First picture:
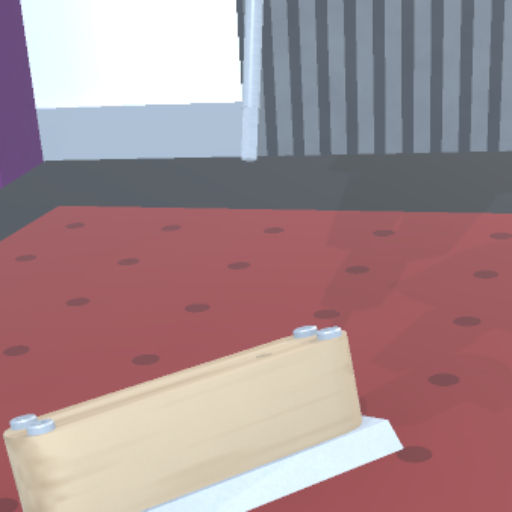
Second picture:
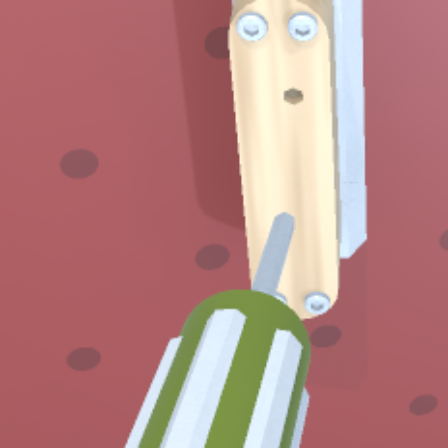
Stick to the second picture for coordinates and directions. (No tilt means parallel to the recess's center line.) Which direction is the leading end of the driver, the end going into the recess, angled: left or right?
right

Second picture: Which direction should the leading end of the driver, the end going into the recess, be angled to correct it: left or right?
left

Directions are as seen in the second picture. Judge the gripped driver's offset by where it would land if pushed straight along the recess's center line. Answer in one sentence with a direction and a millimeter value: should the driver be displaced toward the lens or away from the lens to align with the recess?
It should be displaced 4.9 mm away from the lens.

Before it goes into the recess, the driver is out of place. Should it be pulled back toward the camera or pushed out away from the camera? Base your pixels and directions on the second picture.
Pushed out

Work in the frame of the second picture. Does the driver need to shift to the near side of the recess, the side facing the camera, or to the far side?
far

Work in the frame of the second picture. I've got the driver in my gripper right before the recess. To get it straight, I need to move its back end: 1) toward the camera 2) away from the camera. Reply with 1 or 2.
2

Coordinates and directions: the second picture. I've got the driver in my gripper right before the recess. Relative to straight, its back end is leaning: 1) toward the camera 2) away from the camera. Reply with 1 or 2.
1
